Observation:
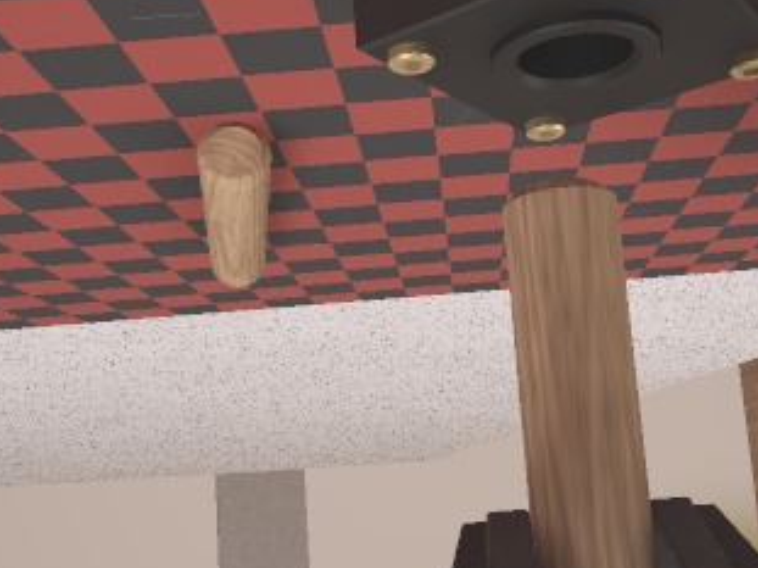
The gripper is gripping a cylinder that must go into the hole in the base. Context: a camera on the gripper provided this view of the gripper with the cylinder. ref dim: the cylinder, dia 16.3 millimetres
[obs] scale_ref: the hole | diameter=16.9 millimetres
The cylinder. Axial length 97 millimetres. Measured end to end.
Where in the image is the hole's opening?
(575, 62)
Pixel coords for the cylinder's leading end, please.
(558, 191)
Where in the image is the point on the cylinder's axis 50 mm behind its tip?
(593, 547)
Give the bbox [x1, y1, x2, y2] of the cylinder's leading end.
[515, 177, 601, 204]
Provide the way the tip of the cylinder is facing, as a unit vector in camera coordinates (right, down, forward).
[-0.08, -0.98, 0.18]
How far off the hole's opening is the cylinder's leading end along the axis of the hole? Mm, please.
19.2 mm
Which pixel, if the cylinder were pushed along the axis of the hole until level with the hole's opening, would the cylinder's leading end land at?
(545, 65)
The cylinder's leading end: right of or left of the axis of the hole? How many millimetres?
left, 4.4 mm
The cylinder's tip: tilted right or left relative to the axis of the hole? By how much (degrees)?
0°
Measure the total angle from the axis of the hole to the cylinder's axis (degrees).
0°
